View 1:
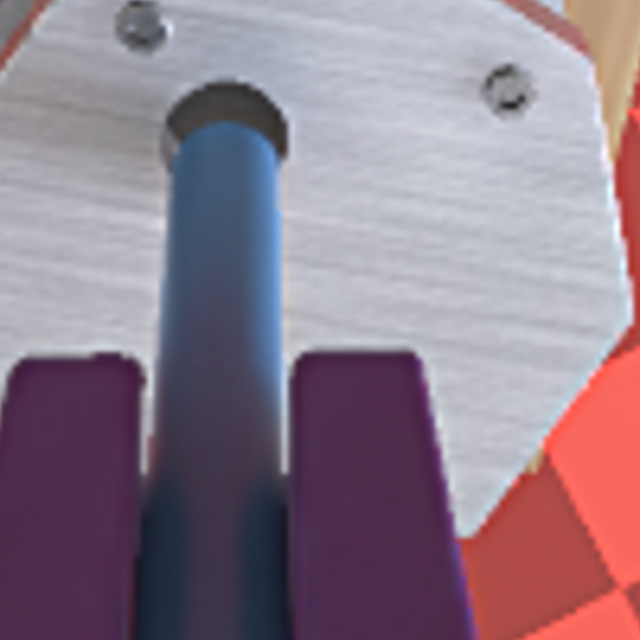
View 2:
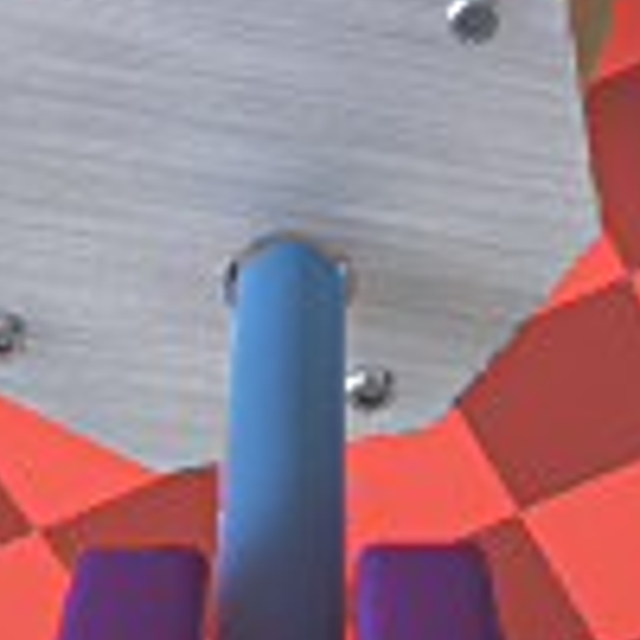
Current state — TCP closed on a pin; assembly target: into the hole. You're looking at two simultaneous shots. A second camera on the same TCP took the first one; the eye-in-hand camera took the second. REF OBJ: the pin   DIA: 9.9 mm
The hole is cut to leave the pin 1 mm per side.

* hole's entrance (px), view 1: (224, 141)
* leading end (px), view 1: (224, 173)

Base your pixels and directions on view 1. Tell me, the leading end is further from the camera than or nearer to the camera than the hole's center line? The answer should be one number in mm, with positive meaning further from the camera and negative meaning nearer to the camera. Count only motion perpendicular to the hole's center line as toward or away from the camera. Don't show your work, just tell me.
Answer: 1.8
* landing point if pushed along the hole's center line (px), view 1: (225, 159)

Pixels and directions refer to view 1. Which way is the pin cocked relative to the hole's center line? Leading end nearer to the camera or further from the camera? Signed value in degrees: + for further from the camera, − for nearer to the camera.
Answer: 0
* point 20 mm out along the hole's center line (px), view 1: (220, 277)
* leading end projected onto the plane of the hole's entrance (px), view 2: (290, 269)
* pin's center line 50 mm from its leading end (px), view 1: (211, 618)
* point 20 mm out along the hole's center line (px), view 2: (286, 458)
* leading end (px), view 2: (289, 287)
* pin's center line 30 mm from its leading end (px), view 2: (282, 570)
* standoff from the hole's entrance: 2.3 mm
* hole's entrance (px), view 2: (290, 285)

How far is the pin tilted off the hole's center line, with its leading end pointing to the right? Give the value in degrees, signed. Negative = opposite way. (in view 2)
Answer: 0
